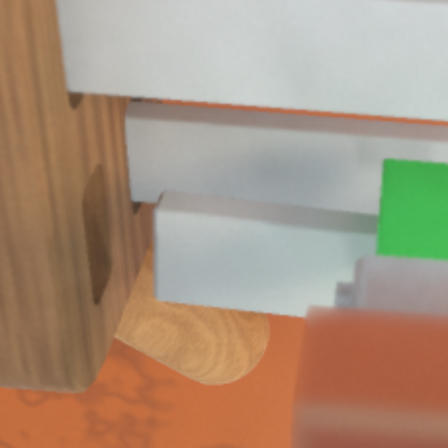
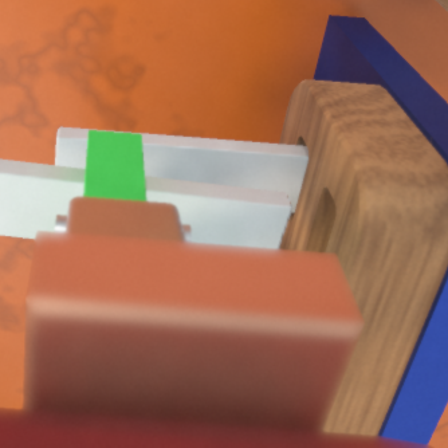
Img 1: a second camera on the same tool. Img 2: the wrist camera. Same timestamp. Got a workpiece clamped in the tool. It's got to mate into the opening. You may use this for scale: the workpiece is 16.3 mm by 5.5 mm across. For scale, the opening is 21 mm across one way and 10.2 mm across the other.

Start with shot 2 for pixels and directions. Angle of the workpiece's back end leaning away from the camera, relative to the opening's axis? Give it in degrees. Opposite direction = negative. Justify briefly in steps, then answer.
If it were straight, the workpiece would be seen about 74° from end-on
It's seen about 72° from end-on
Its back end leans 74 - 72 = 2° toward the camera, so its tip points away from the camera
Final answer: -2

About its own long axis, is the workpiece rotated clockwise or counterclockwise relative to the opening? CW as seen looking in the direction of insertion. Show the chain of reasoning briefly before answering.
Across its tip, its midline runs from (272, 256) to (290, 201)
Matched to the opening, that would run from (272, 257) to (290, 200)
So it's rolled about 2° clockwise
Final answer: clockwise

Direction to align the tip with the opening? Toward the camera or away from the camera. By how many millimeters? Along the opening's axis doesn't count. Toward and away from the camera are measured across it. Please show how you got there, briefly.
Shot 2: tip at (281, 230), opening at (319, 235)
Shot 1: tip at (157, 245), opening at (98, 235)
Let g be the gap along the axis, d the offset away from shot 2's camera, and s the offset downward in shot 2
s ≈ -0.5 mm
In shot 2 it looks 7.8 mm out along the axis: 0.94 g + 0.33 d = 7.8
In shot 1 it looks 0.8 mm across the axis (down is positive): -0.96 d - 0.27 s = 0.8
Solving: g = 8.5 mm, d = -0.7 mm
Final answer: 0.7 mm away
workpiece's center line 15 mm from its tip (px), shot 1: (260, 257)
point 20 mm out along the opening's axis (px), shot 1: (236, 246)
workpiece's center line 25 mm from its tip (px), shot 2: (165, 216)
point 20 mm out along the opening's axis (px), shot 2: (226, 228)
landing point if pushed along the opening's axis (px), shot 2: (320, 233)
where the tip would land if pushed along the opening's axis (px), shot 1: (98, 240)

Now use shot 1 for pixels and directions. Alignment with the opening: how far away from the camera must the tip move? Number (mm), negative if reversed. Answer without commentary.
-0.3

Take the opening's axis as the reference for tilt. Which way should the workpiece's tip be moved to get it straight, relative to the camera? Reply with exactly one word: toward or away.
away

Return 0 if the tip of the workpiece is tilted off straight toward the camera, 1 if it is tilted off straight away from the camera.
0
